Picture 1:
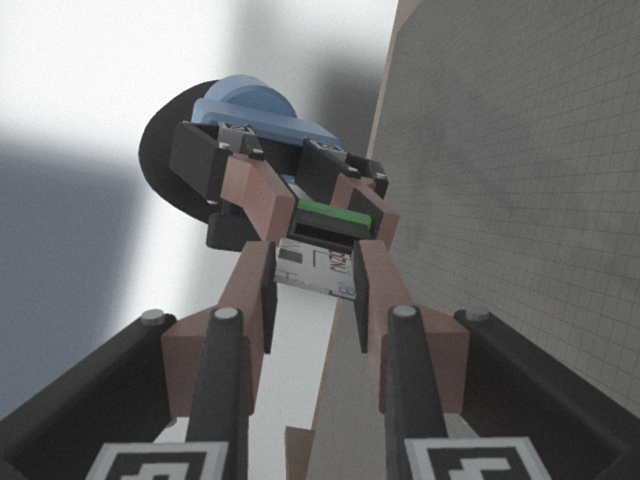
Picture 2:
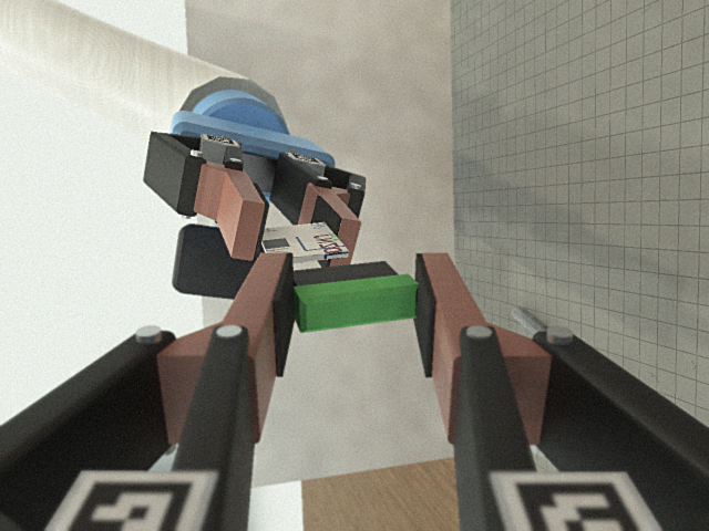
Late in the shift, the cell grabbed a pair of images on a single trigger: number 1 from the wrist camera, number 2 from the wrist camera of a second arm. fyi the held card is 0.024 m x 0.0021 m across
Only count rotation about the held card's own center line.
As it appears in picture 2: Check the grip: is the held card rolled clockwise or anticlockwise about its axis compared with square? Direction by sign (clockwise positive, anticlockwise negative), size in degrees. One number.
-16.4
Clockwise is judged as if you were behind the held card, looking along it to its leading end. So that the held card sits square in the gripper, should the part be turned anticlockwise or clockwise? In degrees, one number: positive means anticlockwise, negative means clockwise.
16.4
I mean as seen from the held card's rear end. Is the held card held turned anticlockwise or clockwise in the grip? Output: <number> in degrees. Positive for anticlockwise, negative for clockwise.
-16.4
